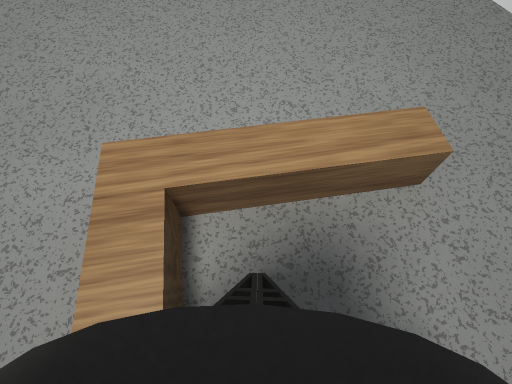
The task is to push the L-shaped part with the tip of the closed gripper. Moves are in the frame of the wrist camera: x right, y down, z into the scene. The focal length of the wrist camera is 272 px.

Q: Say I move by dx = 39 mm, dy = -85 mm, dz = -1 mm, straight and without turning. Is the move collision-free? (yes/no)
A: yes

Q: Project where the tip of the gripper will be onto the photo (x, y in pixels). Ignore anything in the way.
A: (362, 52)
